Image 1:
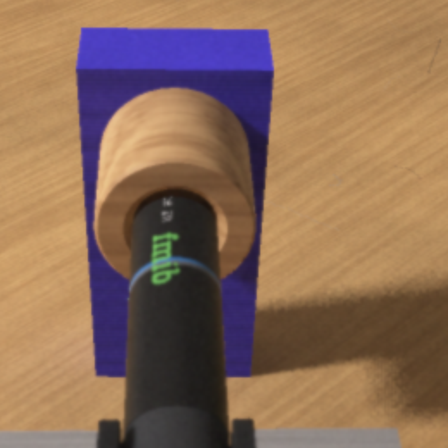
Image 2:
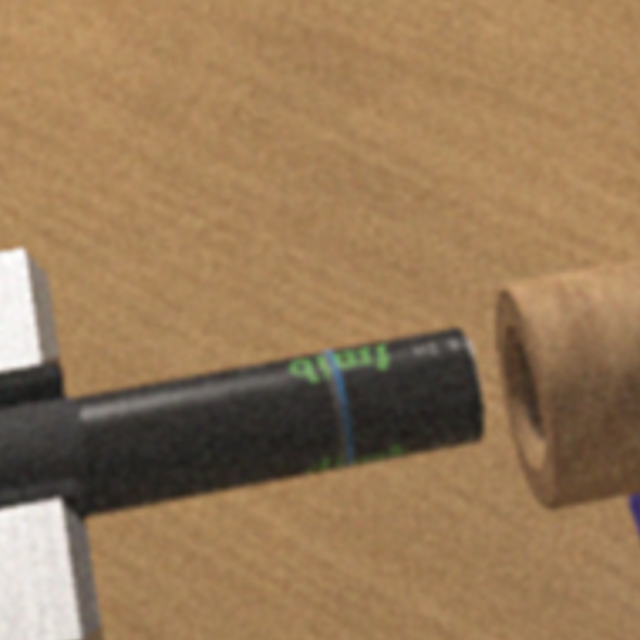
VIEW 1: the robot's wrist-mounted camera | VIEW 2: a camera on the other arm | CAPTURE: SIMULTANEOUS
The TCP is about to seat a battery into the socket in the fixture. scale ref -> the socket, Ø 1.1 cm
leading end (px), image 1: (174, 231)
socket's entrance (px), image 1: (175, 230)
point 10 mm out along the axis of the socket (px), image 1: (175, 279)
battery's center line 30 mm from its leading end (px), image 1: (176, 407)
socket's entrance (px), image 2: (523, 396)
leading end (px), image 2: (471, 383)
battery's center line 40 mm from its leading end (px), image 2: (28, 466)
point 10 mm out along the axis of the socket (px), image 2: (417, 416)
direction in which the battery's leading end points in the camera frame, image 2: [0.98, -0.15, 0.15]
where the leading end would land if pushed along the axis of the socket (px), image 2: (524, 373)
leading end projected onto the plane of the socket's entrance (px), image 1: (174, 208)
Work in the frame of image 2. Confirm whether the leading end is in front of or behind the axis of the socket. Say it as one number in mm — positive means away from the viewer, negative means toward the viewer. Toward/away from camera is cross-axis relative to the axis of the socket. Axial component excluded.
-2.7
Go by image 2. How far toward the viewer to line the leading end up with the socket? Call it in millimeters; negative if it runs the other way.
-2.7
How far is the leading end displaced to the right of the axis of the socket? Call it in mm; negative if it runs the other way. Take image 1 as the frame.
0.0
